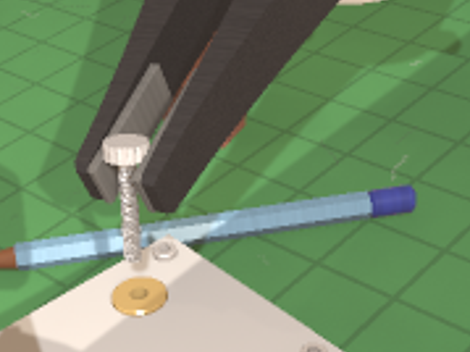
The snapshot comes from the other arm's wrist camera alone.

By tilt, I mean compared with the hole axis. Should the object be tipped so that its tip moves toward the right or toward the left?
Its tip should move toward the right.
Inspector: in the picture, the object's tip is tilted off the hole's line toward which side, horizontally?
Left
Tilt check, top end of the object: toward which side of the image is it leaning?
Right
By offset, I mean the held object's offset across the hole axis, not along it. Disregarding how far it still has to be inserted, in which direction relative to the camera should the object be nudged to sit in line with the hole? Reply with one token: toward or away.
toward
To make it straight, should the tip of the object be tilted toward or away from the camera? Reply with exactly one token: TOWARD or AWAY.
AWAY
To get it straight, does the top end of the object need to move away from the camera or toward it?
Toward
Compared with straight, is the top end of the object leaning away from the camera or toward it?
Away
